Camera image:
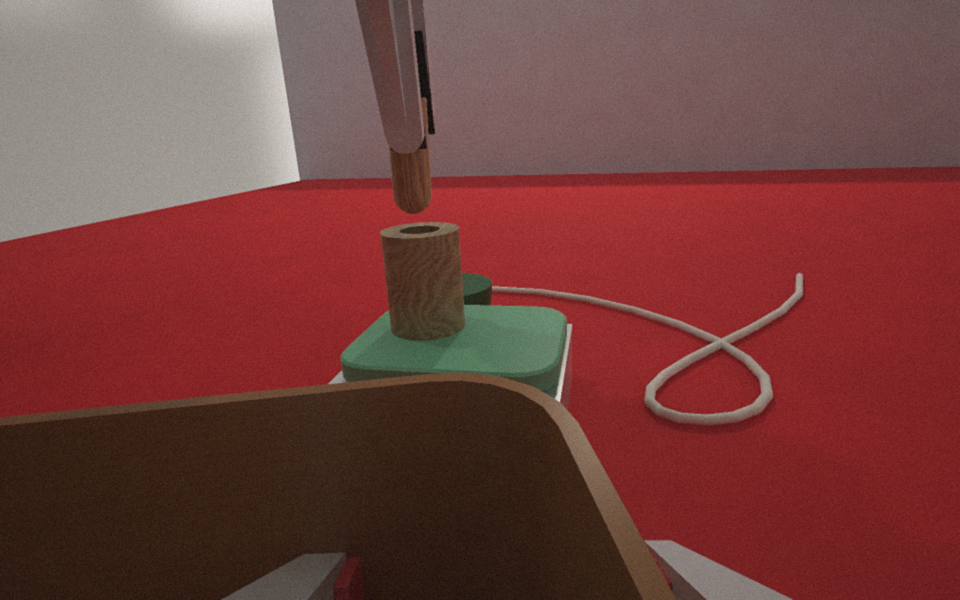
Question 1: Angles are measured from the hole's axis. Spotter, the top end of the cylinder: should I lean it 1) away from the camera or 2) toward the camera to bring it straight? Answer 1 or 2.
1
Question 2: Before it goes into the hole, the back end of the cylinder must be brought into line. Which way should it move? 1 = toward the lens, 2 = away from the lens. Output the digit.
2
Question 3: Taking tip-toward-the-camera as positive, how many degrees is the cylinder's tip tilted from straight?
-4 degrees
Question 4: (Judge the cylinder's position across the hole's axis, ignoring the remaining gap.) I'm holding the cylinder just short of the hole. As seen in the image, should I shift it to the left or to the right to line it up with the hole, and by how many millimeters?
To the right, 1.4 mm
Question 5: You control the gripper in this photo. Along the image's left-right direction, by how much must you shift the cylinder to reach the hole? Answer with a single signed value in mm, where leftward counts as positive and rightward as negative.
-1.4 mm
